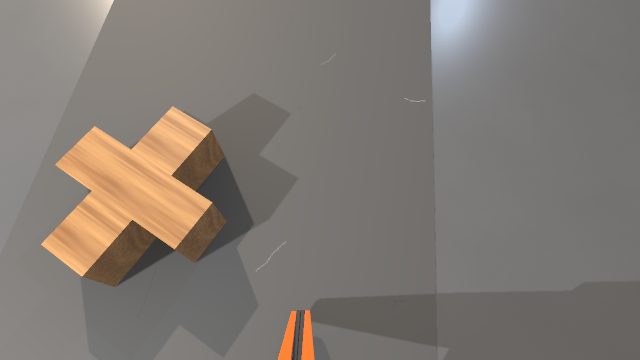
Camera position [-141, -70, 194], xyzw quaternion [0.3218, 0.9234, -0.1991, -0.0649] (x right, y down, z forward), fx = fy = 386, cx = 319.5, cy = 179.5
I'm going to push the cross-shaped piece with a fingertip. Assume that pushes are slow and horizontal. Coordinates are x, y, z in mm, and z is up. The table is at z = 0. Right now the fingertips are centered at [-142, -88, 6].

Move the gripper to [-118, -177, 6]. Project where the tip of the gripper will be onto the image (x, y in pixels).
[160, 206]

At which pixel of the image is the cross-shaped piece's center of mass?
[144, 194]

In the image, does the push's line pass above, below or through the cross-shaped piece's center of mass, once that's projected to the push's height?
Through it

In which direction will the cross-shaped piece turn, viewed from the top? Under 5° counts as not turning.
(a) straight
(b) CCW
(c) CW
a

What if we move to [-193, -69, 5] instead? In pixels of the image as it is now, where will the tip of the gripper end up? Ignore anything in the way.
[409, 281]

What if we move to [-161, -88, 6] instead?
[331, 291]
